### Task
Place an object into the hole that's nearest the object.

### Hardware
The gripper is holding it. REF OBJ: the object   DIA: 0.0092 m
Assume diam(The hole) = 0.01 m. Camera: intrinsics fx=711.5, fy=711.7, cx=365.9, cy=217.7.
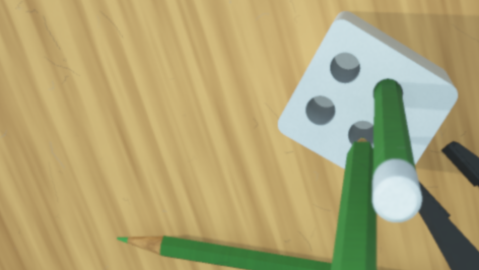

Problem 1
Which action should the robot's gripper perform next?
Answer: It's lined up and straight, so slide it straight in.
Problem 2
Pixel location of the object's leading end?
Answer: (362, 138)
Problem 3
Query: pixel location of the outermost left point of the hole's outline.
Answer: (347, 135)
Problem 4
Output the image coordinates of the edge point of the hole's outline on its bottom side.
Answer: (362, 149)
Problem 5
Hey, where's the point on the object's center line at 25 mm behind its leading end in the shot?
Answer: (361, 160)
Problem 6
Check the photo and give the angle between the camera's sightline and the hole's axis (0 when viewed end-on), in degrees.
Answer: 14
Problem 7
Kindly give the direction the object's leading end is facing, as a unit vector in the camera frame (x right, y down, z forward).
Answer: [0.01, -0.36, 0.93]
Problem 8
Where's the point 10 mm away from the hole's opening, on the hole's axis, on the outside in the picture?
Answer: (362, 142)
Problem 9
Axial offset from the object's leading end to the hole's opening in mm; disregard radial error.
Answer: Hard to tell from nearly end-on: roughly 1 to 26 mm. A side view would help.
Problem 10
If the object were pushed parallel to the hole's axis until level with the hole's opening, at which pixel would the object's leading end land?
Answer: (363, 135)
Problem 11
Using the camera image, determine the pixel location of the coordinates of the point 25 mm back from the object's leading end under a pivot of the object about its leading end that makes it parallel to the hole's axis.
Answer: (361, 159)
